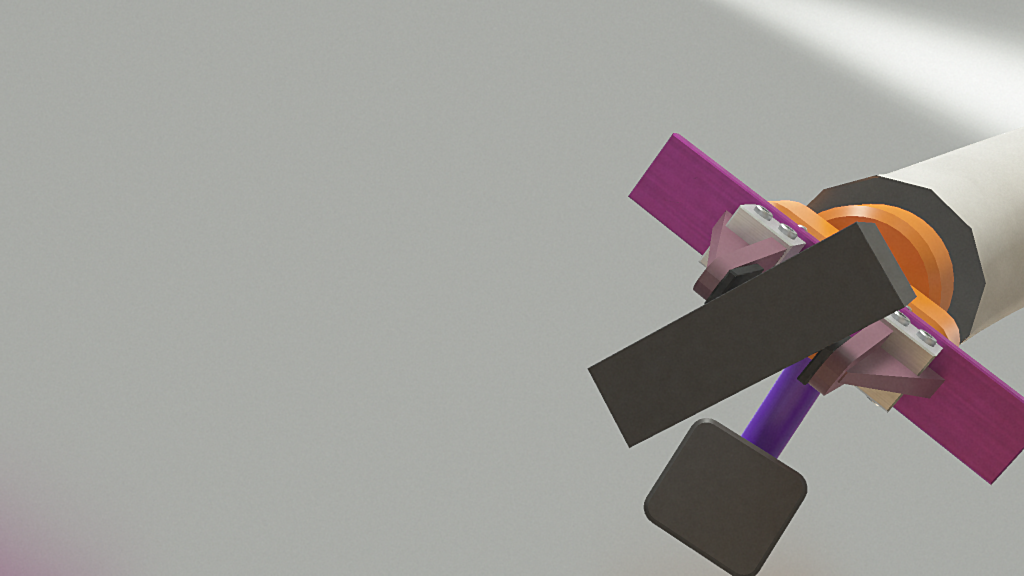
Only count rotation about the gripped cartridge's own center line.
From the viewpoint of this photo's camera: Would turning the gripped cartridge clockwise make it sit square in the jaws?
No
